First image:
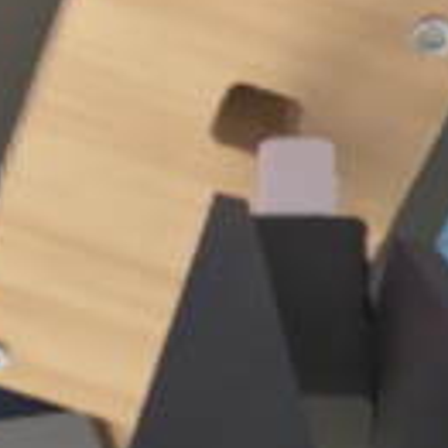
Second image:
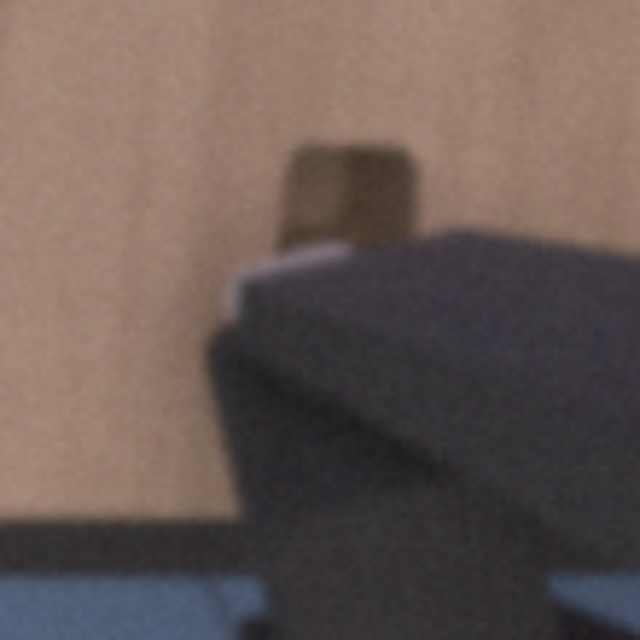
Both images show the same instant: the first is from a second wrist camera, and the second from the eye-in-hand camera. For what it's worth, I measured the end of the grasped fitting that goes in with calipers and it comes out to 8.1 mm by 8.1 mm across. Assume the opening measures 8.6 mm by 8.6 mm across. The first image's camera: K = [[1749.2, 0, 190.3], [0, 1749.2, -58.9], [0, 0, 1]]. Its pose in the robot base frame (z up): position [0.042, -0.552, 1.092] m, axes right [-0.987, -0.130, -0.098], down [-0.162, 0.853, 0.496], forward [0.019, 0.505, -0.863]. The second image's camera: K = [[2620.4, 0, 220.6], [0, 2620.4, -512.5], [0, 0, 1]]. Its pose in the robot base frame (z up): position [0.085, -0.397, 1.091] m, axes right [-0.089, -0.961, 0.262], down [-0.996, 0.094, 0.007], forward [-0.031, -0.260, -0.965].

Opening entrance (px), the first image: [256, 122]
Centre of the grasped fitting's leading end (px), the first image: [296, 164]
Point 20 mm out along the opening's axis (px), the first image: [243, 243]
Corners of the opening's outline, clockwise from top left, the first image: [232, 79], [308, 105], [280, 165], [205, 140]
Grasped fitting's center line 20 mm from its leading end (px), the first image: [299, 309]
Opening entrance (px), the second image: [349, 217]
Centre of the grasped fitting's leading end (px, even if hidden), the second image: [299, 314]
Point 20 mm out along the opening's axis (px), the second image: [465, 321]
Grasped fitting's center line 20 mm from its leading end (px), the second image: [362, 471]
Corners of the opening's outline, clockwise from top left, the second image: [289, 144], [423, 149], [409, 290], [274, 287]
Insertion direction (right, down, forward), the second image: [-0.26, -0.01, 0.97]
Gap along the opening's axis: 0.9 mm
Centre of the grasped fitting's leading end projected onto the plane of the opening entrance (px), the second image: [295, 310]
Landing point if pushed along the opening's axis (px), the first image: [296, 159]

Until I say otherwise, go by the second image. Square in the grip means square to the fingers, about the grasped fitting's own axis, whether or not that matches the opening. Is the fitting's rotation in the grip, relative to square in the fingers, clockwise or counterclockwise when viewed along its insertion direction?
Counterclockwise

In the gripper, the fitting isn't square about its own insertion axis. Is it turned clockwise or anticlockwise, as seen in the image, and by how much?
anticlockwise, 12.9°

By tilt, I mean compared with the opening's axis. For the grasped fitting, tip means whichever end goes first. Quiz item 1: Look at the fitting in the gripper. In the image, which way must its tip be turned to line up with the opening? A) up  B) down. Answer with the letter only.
B

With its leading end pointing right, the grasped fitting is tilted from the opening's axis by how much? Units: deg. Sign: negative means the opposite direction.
7.3

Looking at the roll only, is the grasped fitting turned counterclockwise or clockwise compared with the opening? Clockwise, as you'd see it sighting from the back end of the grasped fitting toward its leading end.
Counterclockwise

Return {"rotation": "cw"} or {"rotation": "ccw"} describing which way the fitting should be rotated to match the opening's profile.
{"rotation": "cw"}

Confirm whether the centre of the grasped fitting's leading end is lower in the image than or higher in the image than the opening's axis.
Lower

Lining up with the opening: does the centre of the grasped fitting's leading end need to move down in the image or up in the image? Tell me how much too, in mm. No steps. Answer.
5.3 mm up
